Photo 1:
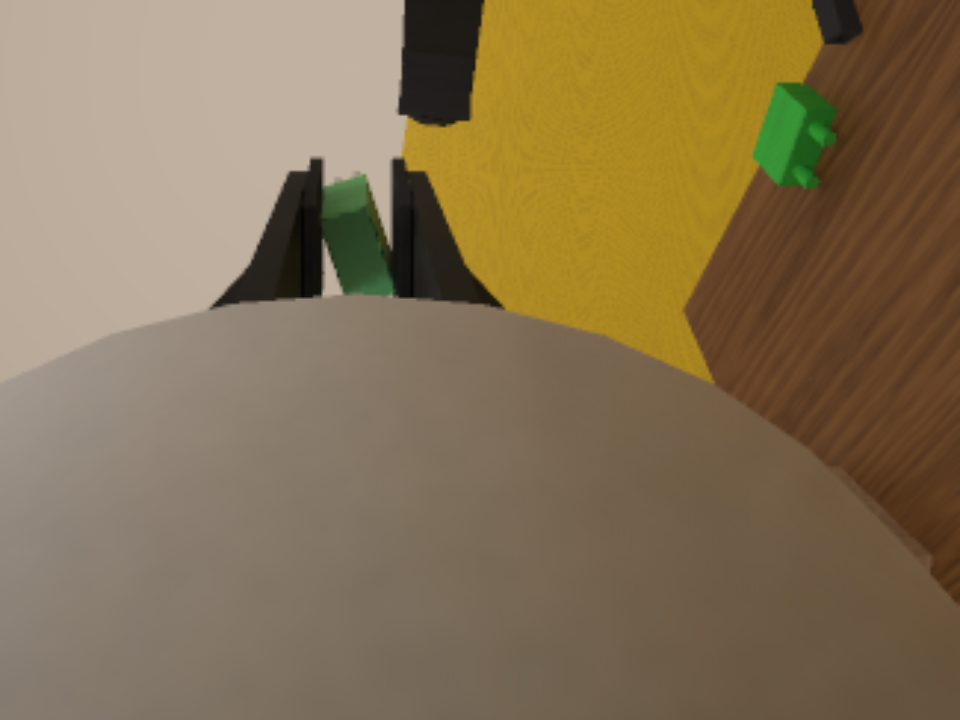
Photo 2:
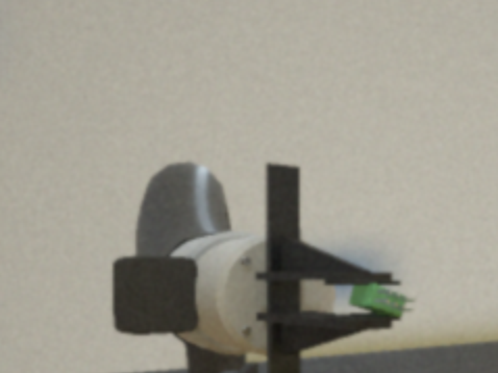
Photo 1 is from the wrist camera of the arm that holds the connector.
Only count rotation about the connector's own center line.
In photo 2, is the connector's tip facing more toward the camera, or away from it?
toward
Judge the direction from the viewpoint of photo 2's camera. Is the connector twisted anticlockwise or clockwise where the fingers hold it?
clockwise
